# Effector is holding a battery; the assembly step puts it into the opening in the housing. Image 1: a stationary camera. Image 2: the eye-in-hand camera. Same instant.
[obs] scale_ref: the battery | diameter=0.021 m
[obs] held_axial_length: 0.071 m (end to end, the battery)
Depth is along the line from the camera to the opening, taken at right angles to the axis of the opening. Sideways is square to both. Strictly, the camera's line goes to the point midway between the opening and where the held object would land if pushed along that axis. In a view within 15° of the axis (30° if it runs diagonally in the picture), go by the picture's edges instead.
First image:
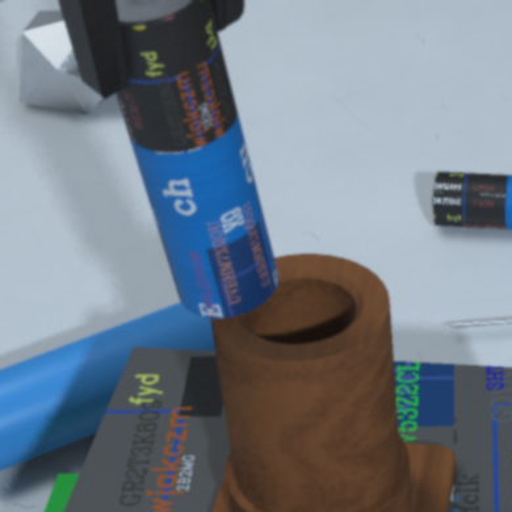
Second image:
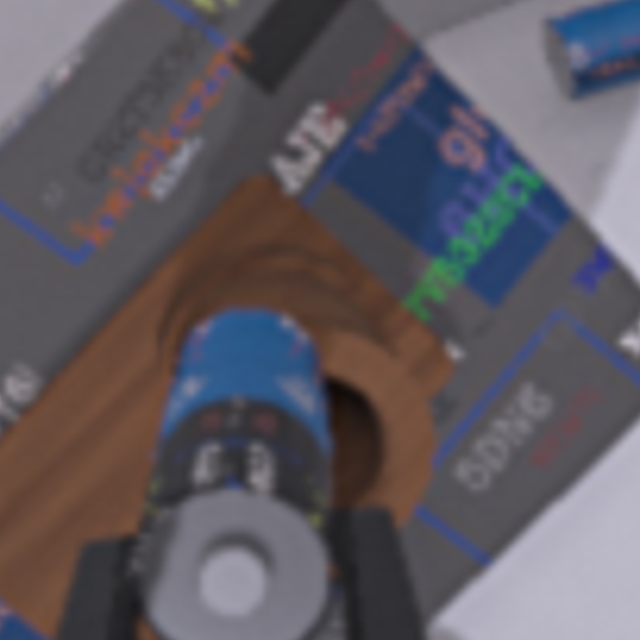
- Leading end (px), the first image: (228, 285)
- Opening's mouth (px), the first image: (300, 305)
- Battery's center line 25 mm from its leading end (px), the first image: (202, 191)
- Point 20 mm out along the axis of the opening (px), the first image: (291, 225)
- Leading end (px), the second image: (249, 379)
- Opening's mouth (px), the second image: (311, 451)
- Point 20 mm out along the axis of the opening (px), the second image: (331, 497)
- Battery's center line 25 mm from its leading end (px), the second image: (244, 435)
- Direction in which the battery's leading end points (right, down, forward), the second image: [0.03, -0.40, 0.92]
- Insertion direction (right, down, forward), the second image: [-0.09, -0.38, 0.92]
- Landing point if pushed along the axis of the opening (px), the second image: (247, 374)
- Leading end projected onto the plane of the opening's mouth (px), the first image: (230, 295)
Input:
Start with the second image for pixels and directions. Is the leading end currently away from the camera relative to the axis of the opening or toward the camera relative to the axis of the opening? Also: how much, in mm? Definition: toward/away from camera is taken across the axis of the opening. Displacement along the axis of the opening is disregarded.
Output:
15 mm toward
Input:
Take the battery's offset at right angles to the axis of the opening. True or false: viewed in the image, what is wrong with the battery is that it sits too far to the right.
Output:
False
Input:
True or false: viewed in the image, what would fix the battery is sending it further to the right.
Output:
True
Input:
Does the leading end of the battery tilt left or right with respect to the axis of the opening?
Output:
Right
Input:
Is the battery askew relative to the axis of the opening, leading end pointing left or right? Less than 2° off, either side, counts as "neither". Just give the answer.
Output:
Right
